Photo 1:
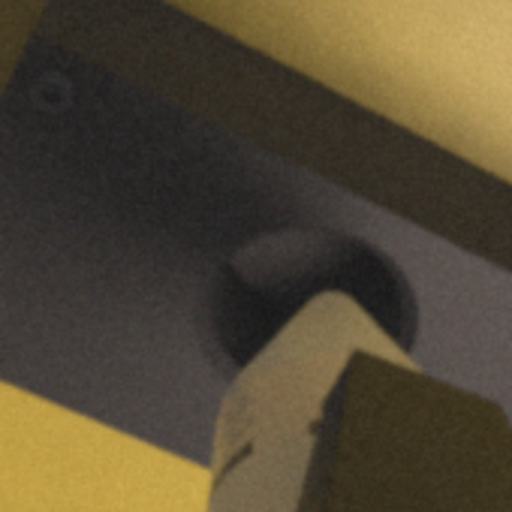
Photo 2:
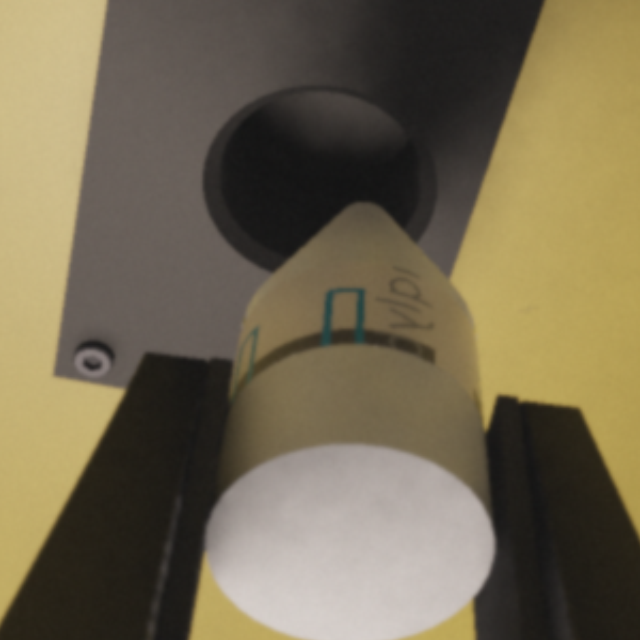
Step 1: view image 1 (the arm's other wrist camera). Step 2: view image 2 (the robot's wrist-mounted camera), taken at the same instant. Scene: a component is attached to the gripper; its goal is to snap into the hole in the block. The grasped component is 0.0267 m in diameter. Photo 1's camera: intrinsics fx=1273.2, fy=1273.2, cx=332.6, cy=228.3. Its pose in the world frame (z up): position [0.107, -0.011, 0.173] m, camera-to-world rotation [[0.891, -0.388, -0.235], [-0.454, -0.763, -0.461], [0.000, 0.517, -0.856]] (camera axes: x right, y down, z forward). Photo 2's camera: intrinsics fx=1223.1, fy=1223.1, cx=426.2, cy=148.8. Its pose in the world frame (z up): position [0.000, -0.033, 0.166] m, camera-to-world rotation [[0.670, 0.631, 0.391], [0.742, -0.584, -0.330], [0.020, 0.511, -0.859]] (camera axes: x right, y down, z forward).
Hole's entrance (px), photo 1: (306, 321)
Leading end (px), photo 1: (331, 312)
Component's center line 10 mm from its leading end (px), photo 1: (331, 358)
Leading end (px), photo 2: (364, 223)
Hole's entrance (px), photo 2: (320, 189)
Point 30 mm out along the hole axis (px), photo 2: (305, 333)
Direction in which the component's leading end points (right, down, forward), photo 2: [-0.02, -0.51, 0.86]
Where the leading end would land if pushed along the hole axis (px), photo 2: (365, 201)
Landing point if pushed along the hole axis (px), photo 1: (332, 290)

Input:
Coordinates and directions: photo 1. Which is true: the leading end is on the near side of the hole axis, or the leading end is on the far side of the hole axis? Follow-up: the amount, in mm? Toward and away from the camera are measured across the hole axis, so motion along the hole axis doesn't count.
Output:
Near side, 5 mm

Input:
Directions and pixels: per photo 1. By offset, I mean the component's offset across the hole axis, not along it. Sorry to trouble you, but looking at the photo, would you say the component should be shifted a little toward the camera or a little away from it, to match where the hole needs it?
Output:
away
